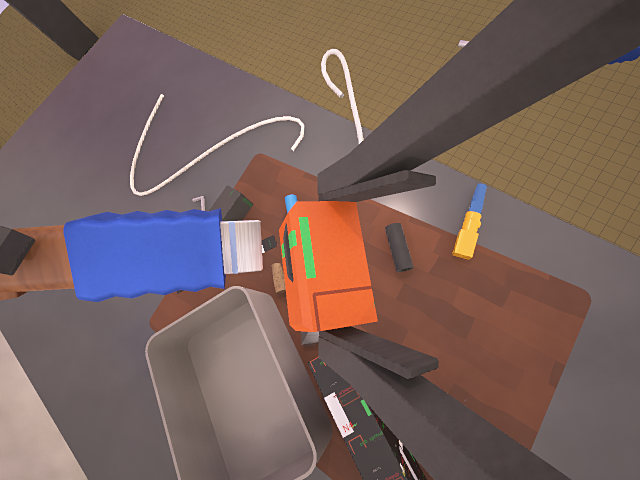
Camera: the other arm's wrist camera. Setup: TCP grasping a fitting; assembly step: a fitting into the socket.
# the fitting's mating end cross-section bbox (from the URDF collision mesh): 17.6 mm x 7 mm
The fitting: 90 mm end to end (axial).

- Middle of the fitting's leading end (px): (260, 243)
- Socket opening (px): (287, 254)
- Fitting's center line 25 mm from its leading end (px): (181, 249)
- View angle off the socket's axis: 78°
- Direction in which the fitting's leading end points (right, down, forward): [0.96, -0.06, 0.27]
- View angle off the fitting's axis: 86°
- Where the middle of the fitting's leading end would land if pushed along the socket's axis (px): (280, 242)
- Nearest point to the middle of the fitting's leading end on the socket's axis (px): (265, 255)

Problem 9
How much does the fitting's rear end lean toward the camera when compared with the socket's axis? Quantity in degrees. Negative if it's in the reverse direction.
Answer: -3

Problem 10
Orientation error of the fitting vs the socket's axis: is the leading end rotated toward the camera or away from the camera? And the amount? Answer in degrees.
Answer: Toward, 3°

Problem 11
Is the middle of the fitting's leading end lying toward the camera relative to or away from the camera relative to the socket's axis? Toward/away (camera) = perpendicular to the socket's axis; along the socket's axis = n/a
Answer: Away

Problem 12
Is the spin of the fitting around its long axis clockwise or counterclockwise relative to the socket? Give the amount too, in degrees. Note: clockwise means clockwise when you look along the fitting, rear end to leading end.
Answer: Clockwise, 27°

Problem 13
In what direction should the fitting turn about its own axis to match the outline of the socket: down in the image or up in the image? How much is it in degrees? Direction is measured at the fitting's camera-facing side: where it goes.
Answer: Up, 27°
